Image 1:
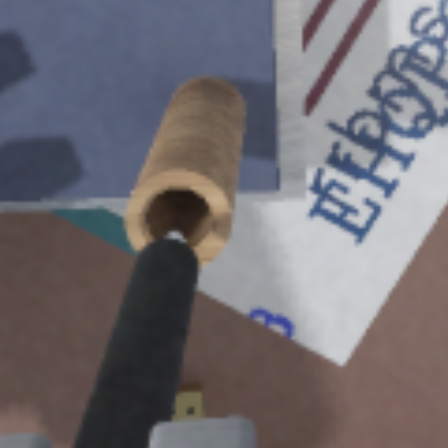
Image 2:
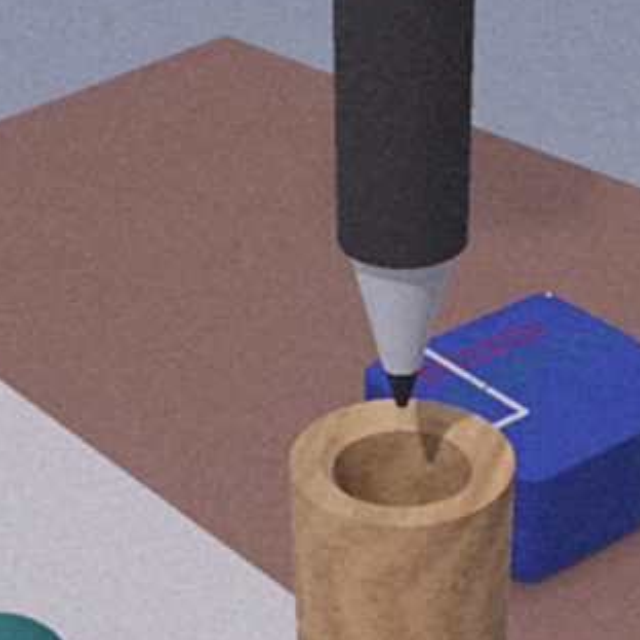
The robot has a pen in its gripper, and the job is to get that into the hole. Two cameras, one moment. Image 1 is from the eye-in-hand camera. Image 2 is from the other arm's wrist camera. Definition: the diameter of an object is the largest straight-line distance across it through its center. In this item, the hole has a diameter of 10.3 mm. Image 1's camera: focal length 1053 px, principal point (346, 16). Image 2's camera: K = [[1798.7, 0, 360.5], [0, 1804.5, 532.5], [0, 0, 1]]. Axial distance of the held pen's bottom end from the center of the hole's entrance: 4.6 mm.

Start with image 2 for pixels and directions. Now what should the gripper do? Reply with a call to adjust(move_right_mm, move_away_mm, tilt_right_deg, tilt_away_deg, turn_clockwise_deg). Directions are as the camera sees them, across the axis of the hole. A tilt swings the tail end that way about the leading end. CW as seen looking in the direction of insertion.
adjust(0.0, -0.1, 0, 0, 0)
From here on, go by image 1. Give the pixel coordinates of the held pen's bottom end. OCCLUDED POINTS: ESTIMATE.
(176, 232)
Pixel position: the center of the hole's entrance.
(178, 221)
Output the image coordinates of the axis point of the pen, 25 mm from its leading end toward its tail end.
(157, 305)
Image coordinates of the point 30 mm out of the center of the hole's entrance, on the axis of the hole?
(156, 306)
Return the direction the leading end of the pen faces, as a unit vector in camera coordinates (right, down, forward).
[-0.06, -0.17, 0.98]
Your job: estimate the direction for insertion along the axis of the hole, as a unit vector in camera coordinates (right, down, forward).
[-0.06, -0.17, 0.98]
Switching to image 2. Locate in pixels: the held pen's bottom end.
(401, 404)
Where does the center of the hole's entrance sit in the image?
(401, 459)
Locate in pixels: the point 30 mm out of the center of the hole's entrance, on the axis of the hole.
(402, 66)
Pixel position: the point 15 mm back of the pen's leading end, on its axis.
(402, 214)
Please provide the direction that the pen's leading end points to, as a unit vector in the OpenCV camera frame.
[0.01, 0.80, 0.60]
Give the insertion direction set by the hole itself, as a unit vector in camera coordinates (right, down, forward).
[0.01, 0.80, 0.60]
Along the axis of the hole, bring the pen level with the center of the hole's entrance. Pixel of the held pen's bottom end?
(401, 458)
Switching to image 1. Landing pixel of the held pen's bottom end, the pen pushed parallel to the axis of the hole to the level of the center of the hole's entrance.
(179, 221)
